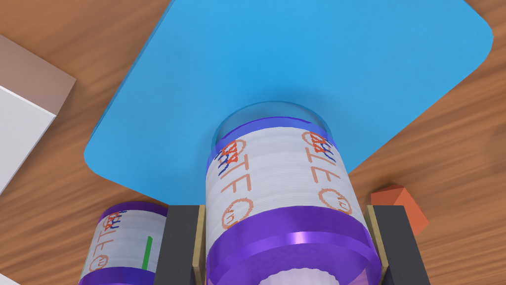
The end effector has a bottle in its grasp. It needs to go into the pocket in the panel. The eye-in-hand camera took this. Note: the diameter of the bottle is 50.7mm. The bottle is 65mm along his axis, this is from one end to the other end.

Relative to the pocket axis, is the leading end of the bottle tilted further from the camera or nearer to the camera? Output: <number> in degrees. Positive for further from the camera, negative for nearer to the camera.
+1
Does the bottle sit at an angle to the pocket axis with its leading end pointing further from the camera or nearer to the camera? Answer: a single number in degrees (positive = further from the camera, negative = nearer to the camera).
+1
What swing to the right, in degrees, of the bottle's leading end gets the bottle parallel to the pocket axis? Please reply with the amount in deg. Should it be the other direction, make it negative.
+4
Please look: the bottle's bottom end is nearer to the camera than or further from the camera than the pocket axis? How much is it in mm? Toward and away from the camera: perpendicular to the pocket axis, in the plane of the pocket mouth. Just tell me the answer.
16.7 mm nearer
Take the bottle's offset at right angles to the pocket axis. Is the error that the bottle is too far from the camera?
No
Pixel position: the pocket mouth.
[272, 150]
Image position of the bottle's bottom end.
[272, 167]
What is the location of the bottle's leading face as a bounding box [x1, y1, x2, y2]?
[211, 117, 332, 208]
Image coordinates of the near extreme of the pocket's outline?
[268, 104]
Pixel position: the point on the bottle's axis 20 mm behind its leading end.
[279, 206]
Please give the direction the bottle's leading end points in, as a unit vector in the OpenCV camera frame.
[-0.09, -0.64, 0.77]
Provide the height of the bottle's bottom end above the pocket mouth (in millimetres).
27.6
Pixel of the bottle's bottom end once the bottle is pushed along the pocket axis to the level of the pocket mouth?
[269, 122]
